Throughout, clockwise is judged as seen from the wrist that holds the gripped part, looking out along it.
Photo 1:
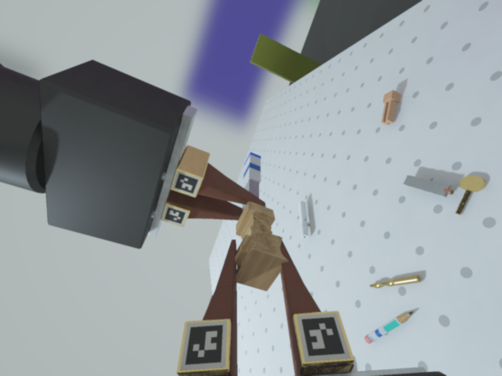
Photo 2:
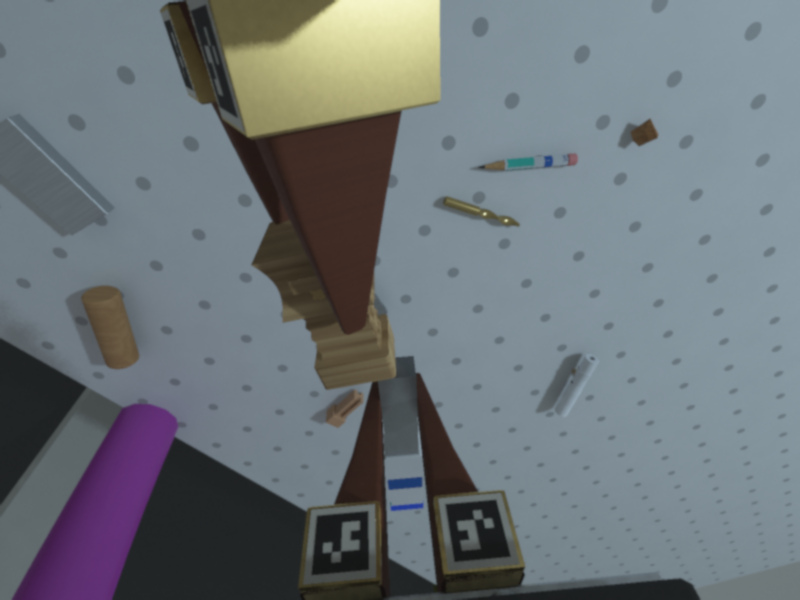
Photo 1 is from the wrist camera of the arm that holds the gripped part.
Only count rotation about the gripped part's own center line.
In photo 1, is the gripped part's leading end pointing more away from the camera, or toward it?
Away
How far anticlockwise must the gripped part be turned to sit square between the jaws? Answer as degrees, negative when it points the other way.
29
